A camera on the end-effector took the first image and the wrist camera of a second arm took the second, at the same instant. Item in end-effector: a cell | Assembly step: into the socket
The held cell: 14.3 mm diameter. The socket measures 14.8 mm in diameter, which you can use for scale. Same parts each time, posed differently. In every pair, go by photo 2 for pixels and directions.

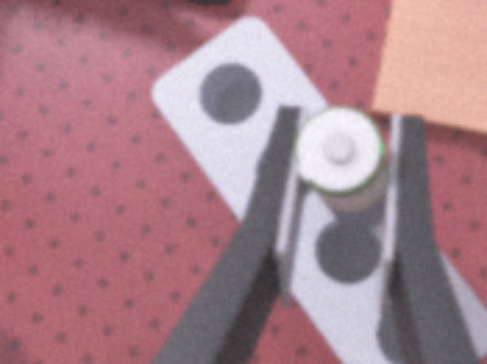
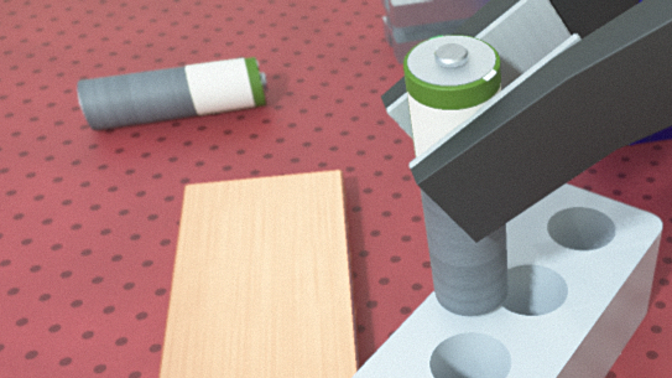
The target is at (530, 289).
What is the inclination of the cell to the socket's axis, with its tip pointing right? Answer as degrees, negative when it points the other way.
+1.8

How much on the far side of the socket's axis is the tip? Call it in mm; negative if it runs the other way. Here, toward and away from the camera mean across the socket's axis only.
-2

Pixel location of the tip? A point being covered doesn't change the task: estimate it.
(471, 289)

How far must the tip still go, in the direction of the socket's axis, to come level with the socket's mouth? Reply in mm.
1 mm

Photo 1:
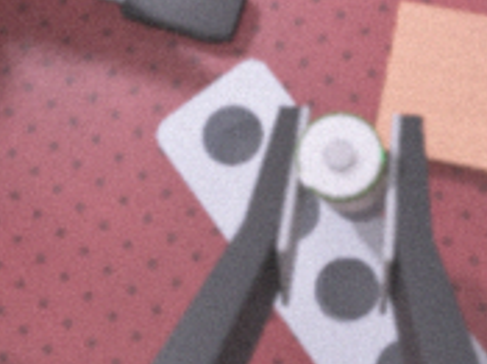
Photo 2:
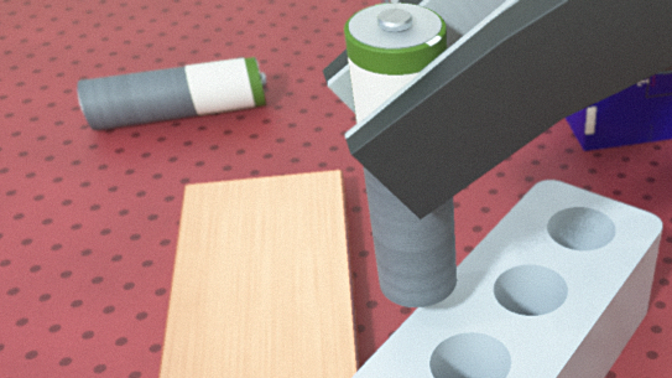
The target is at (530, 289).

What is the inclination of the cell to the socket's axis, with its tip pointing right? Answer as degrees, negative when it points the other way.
-0.5

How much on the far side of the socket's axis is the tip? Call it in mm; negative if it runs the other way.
-4

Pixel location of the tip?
(418, 281)

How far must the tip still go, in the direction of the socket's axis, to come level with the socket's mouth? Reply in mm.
7 mm
